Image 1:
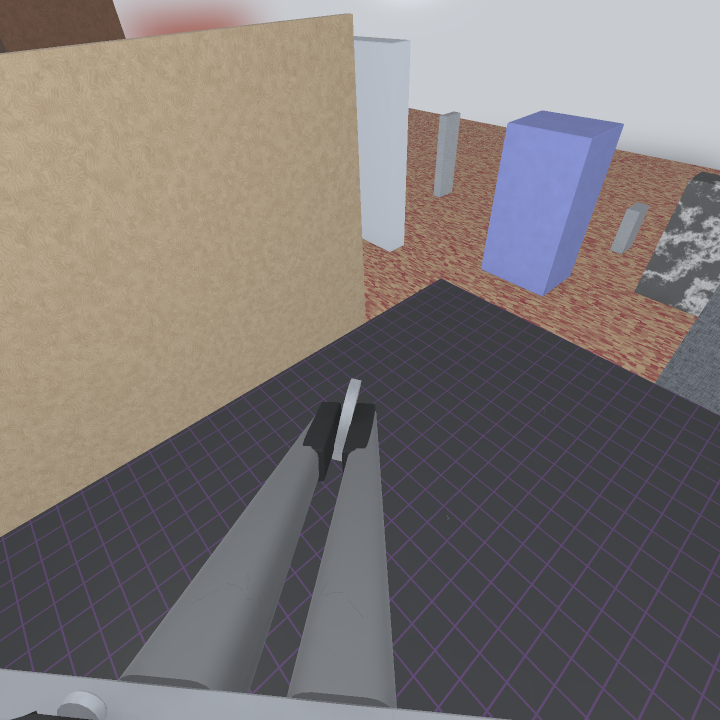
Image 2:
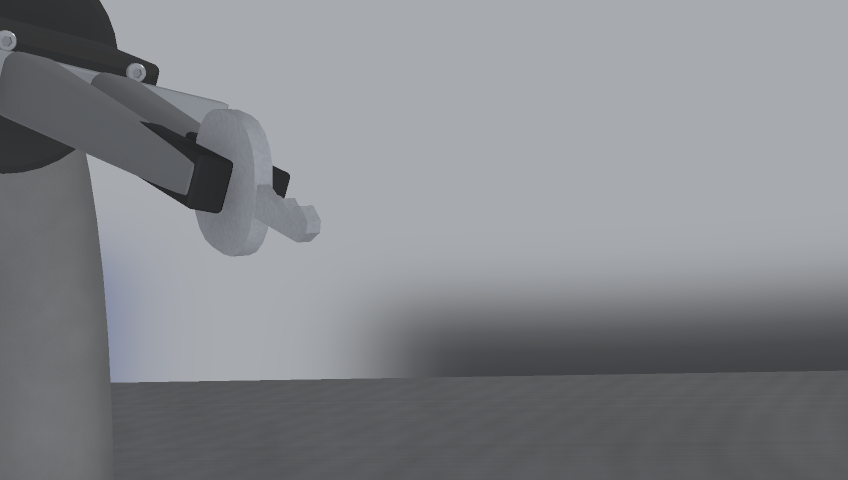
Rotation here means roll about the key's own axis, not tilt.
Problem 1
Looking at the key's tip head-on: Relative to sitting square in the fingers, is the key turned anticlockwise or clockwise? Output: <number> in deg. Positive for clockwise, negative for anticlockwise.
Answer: -12
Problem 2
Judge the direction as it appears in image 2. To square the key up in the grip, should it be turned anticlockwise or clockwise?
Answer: Clockwise
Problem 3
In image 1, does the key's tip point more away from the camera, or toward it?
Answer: Away
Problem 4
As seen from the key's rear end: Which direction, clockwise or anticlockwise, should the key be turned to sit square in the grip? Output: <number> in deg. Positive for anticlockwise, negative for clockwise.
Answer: 12
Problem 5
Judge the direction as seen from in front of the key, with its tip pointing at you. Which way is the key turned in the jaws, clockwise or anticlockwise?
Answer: Anticlockwise
